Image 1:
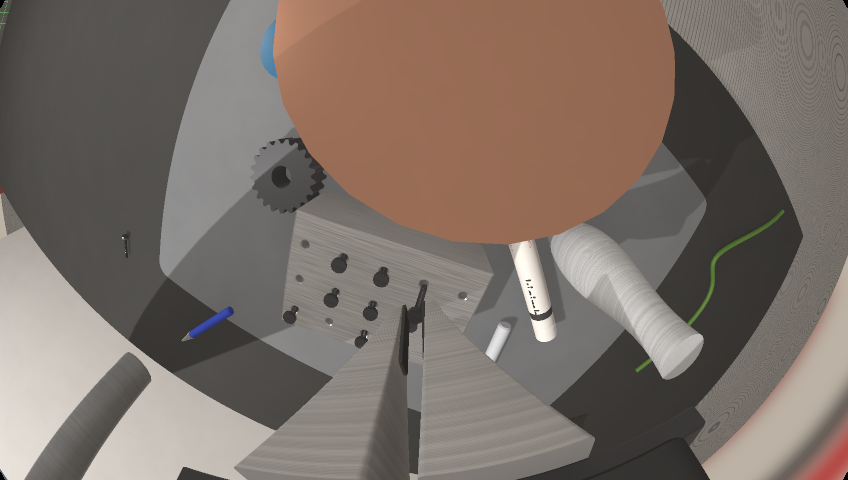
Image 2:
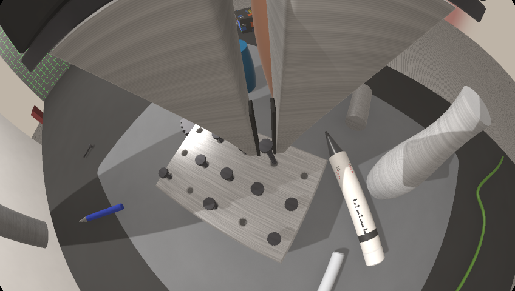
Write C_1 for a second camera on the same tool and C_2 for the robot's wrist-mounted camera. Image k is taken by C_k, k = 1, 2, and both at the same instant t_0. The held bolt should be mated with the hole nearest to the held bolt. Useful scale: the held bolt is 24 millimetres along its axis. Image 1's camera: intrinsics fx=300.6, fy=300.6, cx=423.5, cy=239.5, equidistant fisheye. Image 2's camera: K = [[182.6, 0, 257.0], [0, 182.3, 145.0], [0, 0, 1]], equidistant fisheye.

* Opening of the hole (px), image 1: [423, 284]
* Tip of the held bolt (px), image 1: [424, 286]
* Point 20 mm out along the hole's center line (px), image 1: [422, 308]
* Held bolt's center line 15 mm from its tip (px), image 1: [418, 304]
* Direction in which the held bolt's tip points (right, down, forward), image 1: [0.16, -0.38, 0.91]
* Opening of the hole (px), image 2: [274, 162]
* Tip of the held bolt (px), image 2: [274, 162]
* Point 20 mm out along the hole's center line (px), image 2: [272, 148]
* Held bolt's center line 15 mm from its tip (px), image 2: [269, 152]
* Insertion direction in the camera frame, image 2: [0.13, 0.45, 0.88]
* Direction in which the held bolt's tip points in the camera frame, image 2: [0.26, 0.43, 0.86]
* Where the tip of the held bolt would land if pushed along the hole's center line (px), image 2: [274, 163]
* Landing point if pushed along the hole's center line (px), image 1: [424, 284]

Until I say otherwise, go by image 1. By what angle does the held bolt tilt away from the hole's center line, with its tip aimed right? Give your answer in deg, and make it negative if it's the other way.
+8

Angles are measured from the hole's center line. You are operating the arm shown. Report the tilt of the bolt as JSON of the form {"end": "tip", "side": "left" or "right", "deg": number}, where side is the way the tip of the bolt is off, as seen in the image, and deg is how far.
{"end": "tip", "side": "right", "deg": 8}
